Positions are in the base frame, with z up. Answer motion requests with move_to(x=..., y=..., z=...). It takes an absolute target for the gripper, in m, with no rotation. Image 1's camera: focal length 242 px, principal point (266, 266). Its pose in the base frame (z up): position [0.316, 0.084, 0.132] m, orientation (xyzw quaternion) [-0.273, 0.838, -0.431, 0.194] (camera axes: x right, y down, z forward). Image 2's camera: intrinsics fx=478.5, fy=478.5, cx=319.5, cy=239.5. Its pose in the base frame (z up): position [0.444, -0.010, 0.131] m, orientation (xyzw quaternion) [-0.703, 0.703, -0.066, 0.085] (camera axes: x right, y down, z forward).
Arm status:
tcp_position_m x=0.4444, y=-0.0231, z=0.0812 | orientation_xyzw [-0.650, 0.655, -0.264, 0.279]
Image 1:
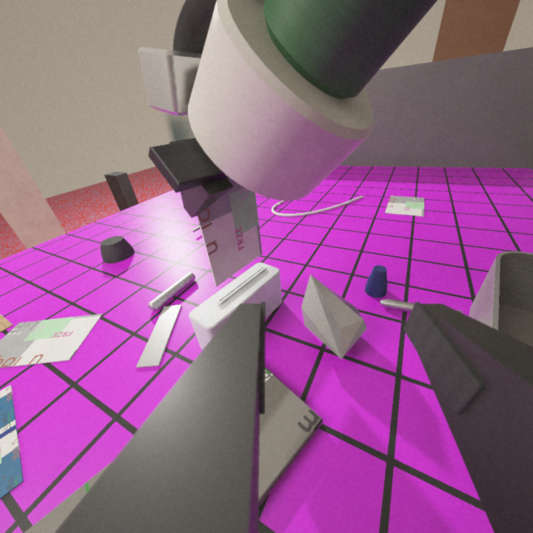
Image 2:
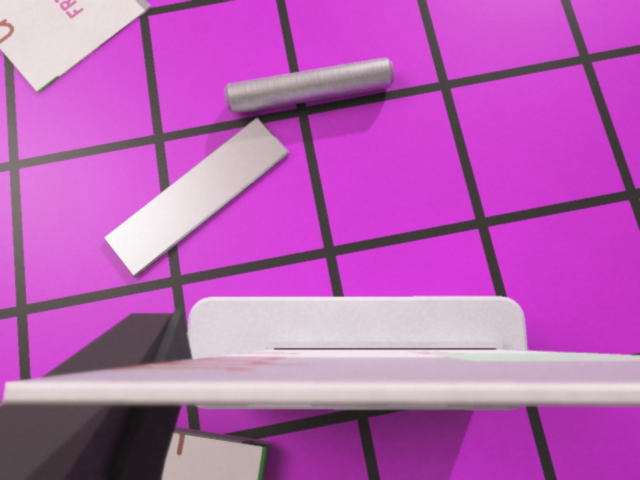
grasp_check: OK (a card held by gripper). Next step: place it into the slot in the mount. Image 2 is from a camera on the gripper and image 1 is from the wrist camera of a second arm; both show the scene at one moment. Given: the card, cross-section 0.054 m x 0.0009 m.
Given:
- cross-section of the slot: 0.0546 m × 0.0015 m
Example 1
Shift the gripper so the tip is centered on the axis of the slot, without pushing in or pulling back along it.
move_to(x=0.4444, y=-0.0231, z=0.0812)
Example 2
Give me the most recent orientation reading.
[-0.650, 0.655, -0.264, 0.279]
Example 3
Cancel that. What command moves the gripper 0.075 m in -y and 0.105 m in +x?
move_to(x=0.5494, y=-0.0981, z=0.0812)
